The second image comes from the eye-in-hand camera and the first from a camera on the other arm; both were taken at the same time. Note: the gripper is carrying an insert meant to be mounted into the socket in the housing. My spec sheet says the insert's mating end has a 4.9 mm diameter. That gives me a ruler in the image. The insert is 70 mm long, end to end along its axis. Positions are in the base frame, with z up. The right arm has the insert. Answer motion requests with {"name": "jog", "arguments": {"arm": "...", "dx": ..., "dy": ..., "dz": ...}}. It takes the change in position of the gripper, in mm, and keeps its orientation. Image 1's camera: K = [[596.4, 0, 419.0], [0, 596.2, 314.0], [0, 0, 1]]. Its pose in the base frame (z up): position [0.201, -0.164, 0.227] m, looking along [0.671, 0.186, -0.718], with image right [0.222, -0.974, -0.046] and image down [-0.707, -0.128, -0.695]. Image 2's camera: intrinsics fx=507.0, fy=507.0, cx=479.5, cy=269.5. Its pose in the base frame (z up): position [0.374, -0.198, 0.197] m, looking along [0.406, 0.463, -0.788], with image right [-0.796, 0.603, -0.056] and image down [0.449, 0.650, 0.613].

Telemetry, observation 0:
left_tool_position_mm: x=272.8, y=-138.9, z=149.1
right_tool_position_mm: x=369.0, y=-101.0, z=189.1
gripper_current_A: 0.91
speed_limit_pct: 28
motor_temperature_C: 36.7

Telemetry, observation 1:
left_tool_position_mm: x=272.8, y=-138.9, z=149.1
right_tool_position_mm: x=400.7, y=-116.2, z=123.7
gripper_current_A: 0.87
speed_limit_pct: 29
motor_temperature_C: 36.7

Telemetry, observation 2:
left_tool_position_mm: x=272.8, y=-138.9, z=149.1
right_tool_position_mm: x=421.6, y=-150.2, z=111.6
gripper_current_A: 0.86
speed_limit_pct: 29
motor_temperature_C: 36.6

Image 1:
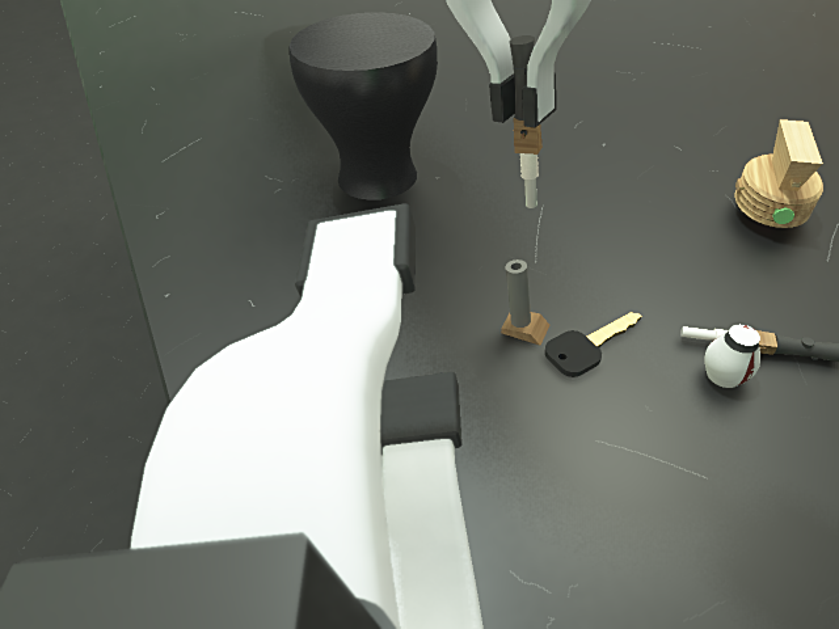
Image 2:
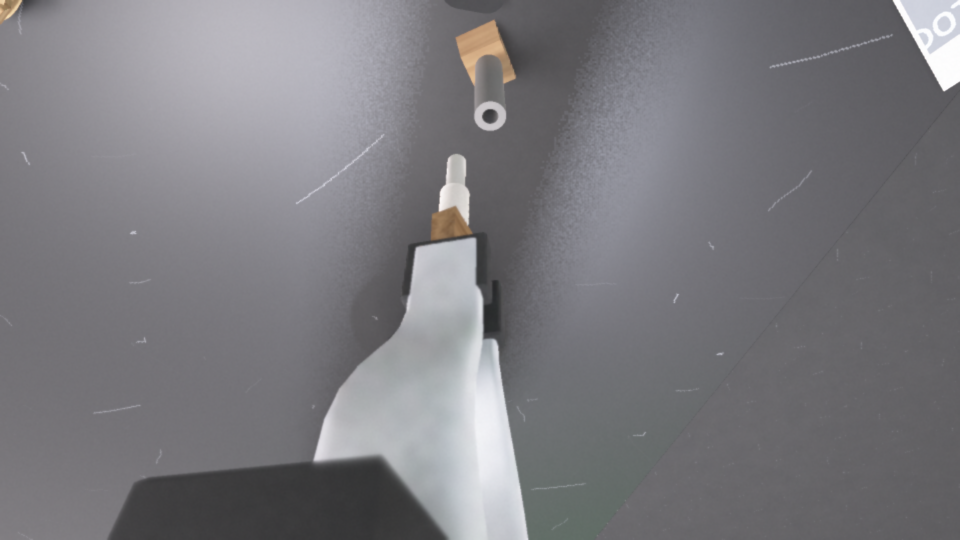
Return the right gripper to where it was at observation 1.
{"name": "jog", "arguments": {"arm": "right", "dx": -20.9, "dy": 34.0, "dz": 12.1}}

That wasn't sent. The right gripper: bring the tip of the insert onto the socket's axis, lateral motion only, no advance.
{"name": "jog", "arguments": {"arm": "right", "dx": -6.0, "dy": 8.0, "dz": -0.9}}

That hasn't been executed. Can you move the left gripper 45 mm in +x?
{"name": "jog", "arguments": {"arm": "left", "dx": 45.0, "dy": 0.0, "dz": 0.0}}

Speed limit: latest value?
29%
